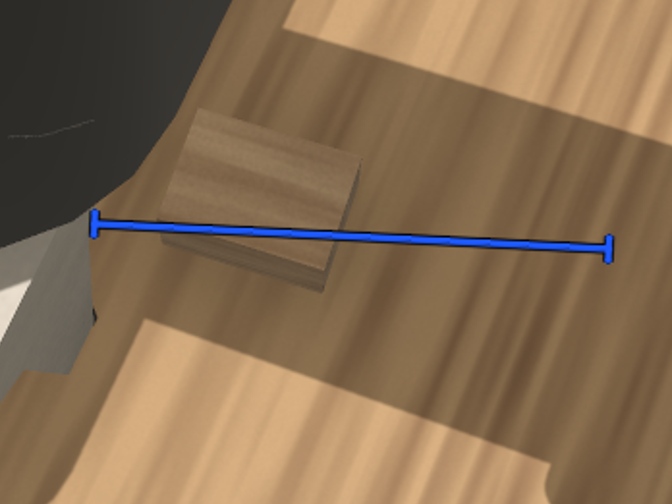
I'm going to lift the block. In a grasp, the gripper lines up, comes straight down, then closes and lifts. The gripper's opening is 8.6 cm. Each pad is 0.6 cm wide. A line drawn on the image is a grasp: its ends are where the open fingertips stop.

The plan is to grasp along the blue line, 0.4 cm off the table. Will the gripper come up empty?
No.
